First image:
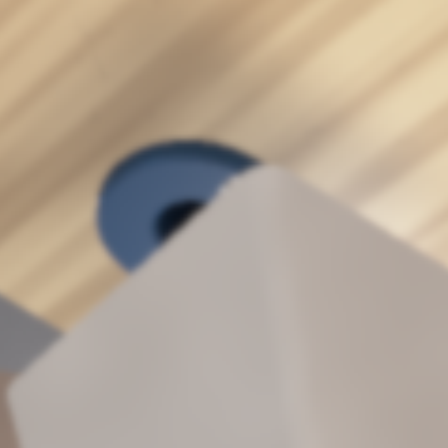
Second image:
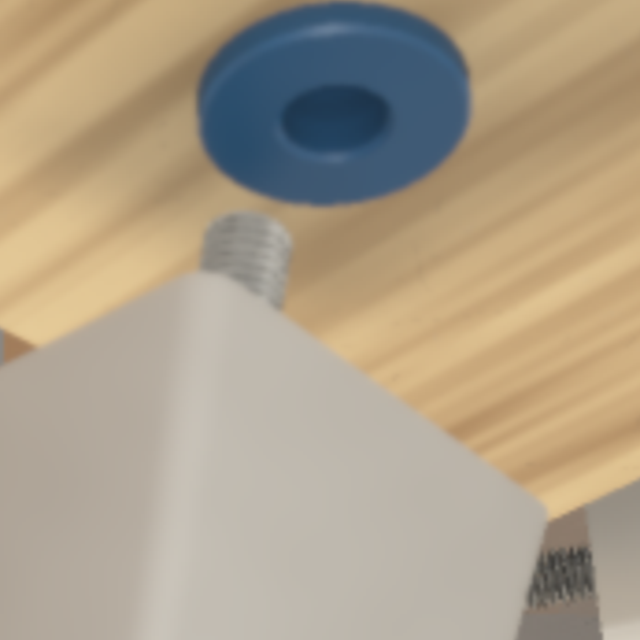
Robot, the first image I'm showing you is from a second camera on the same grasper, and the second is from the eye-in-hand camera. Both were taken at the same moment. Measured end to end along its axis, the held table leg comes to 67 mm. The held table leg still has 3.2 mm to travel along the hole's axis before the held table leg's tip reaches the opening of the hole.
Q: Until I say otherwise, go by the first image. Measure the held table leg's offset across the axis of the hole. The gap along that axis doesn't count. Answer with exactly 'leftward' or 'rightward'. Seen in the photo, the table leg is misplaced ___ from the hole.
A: rightward
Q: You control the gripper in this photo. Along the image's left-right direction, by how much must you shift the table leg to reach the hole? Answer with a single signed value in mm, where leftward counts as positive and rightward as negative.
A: +4.5 mm
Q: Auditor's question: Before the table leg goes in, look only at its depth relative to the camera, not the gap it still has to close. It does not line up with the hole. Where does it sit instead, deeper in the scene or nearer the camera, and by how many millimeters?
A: Nearer the camera, 8.0 mm
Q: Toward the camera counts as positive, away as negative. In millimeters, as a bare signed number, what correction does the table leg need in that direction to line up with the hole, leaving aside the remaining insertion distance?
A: -8.0
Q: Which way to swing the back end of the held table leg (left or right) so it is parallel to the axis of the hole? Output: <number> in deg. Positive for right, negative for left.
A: -10
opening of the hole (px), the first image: (194, 231)
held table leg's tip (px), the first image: (250, 197)
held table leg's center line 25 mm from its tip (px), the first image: (287, 424)
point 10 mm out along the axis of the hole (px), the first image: (185, 314)
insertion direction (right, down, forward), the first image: [0.03, -0.79, 0.62]
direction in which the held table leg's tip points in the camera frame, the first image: [-0.15, -0.78, 0.61]
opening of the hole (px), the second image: (334, 124)
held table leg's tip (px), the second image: (248, 236)
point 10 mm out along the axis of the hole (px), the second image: (345, 250)
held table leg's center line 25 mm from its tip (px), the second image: (195, 561)
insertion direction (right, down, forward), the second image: [-0.03, -0.89, 0.46]
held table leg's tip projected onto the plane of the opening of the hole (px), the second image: (246, 198)
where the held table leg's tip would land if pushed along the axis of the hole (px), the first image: (252, 171)
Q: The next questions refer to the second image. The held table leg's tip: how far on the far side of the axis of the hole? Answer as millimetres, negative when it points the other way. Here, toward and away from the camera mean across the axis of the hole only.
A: +6.9
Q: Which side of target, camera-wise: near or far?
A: Far.
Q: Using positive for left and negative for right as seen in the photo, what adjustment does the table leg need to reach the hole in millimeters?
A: -6.1 mm
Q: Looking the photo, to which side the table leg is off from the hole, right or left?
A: Left
